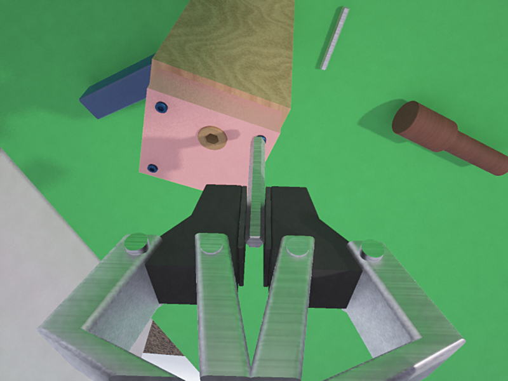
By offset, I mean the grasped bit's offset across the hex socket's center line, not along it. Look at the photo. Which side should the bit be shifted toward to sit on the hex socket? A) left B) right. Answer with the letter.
A
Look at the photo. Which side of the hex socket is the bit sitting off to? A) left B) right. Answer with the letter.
B
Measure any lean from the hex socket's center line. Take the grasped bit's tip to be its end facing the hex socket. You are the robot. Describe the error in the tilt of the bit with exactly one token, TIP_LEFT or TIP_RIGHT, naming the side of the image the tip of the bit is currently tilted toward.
TIP_LEFT
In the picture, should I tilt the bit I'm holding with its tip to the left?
No
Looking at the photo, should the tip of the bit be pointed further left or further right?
It should be pointed further right.
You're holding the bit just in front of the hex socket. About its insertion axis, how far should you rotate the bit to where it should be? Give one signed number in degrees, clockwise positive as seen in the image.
+18°
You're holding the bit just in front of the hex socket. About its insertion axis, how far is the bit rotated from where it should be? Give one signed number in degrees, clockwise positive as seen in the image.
-18°
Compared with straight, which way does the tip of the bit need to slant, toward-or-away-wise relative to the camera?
Toward the camera
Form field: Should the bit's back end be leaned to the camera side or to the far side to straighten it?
The back end should be leaned 7° to the far side.
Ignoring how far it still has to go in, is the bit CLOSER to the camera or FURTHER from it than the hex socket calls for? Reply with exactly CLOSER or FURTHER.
CLOSER
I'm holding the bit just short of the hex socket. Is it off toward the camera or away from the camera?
It's off toward the camera.
